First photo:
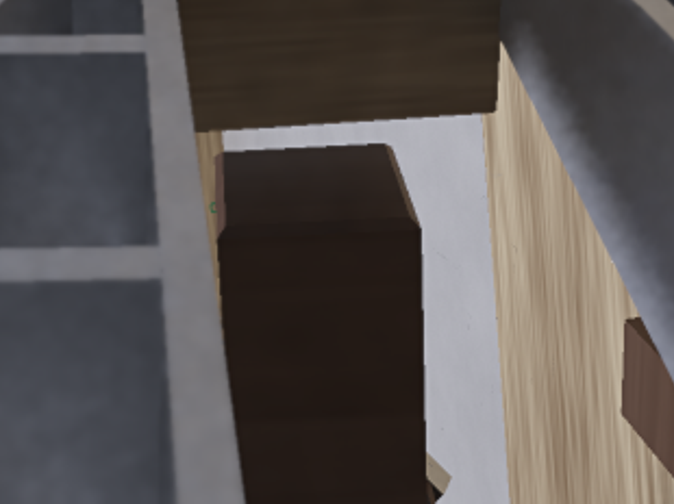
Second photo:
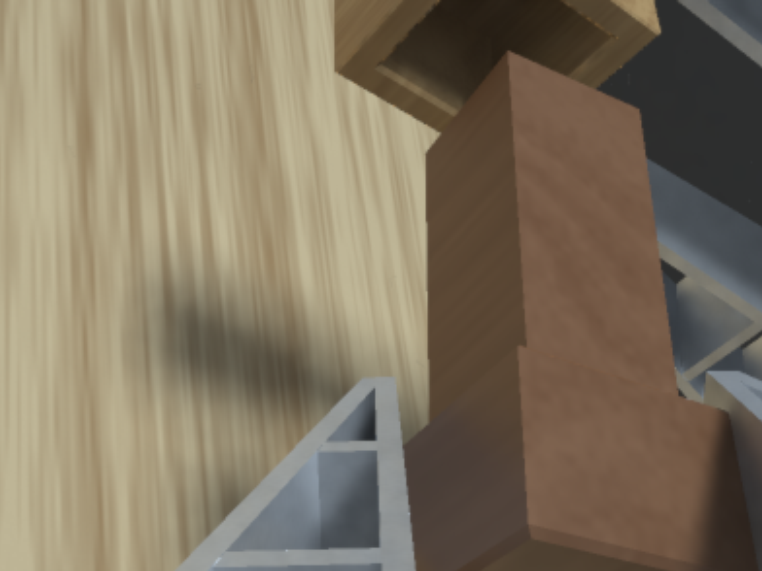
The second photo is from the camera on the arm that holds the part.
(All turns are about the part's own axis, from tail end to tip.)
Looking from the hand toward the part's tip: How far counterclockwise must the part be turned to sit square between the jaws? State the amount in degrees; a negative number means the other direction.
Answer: 28
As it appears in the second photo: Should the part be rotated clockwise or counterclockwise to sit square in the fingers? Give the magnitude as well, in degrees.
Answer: Counterclockwise, 28 deg
